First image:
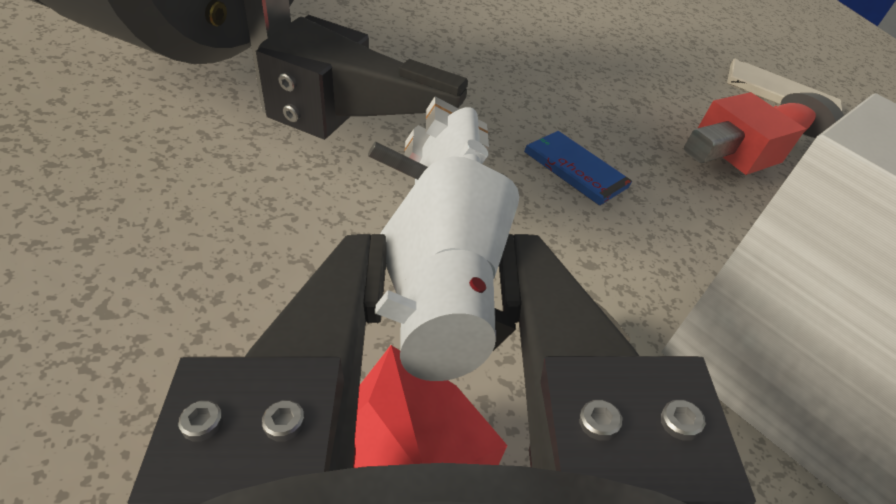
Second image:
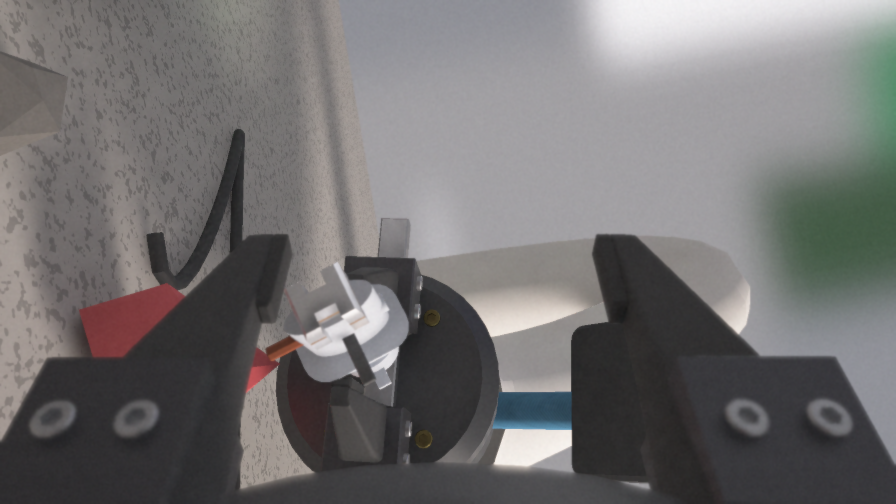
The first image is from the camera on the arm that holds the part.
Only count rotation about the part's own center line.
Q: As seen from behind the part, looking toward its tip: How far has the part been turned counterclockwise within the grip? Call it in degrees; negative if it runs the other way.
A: -30.9
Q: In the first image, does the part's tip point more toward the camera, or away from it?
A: Away
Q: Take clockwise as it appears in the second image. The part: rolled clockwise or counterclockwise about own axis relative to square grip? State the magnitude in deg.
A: 30.9° counterclockwise
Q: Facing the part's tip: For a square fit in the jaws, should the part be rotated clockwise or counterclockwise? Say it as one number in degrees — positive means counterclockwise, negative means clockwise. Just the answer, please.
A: -30.9
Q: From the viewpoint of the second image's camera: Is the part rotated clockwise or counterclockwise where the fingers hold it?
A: Counterclockwise
